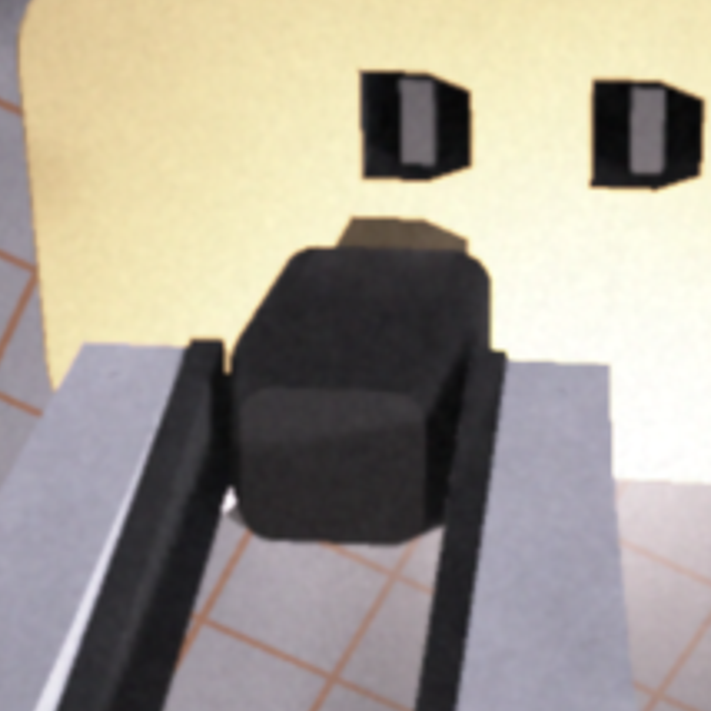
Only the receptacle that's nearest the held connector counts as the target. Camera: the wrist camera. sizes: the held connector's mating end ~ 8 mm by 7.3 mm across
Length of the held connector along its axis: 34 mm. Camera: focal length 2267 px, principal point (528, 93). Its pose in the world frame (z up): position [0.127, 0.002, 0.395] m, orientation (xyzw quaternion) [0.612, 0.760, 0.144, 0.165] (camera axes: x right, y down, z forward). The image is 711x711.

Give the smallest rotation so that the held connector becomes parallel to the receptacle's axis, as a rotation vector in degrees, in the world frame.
[-2, 14, 0]
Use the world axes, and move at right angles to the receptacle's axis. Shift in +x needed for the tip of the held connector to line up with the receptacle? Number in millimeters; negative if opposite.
-0.2
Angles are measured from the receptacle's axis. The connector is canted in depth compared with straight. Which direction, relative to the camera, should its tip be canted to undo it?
Toward the camera
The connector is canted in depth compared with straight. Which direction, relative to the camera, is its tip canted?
Away from the camera
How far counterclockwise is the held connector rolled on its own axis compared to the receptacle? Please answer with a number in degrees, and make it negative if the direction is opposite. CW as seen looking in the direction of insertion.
0
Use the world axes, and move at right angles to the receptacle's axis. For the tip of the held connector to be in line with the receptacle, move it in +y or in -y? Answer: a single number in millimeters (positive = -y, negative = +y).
2.2
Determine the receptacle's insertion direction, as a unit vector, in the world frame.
[0.00, 0.00, -1.00]
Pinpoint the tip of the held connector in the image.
(410, 279)
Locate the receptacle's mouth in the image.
(416, 127)
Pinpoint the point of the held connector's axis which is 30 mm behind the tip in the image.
(343, 440)
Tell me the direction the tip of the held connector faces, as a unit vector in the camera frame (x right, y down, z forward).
[0.06, -0.18, 0.98]
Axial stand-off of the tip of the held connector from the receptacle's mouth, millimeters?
20.1 mm
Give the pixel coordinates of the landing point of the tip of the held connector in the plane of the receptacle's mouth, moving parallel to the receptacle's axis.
(446, 136)
